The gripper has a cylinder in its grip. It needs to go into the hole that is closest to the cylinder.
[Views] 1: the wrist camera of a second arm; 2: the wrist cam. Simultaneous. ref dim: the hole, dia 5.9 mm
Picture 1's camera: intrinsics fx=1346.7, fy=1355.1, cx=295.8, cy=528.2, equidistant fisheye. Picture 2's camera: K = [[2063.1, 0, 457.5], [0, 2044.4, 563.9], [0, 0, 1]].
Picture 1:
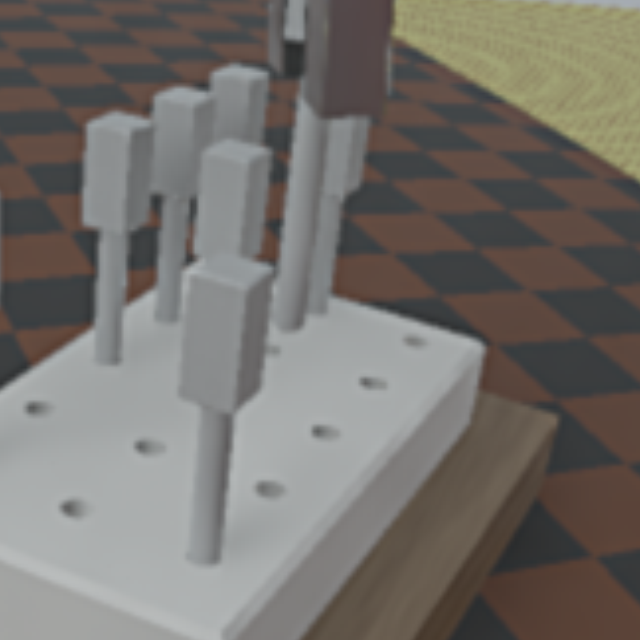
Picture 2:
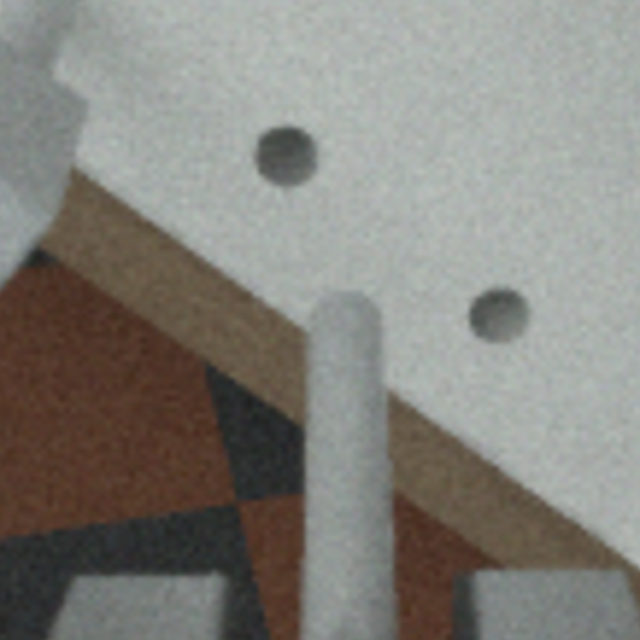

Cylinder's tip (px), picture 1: [287, 328]
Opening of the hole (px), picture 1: [270, 489]
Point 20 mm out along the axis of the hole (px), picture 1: [282, 391]
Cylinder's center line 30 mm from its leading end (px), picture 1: [308, 162]
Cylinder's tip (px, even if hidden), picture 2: [346, 316]
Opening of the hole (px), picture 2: [286, 157]
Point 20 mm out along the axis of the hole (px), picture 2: [279, 251]
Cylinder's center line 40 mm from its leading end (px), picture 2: [349, 608]
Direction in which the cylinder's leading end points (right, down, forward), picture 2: [-0.05, -0.55, 0.83]
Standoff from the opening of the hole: 29.4 mm
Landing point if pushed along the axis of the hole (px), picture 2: [347, 170]
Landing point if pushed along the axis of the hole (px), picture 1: [269, 473]

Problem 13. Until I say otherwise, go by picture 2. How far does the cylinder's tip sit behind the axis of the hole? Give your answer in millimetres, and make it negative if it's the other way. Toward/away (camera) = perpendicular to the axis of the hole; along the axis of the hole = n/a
+0.9

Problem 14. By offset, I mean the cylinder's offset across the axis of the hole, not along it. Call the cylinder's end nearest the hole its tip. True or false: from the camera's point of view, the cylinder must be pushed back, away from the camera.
False

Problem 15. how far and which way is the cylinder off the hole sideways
5.4 mm right

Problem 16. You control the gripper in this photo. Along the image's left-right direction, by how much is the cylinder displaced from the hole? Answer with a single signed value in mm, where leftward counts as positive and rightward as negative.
-5.4 mm

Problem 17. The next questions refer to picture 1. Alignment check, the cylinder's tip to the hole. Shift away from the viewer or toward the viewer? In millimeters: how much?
Toward, 5.5 mm

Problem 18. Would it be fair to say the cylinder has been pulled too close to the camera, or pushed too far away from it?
pushed
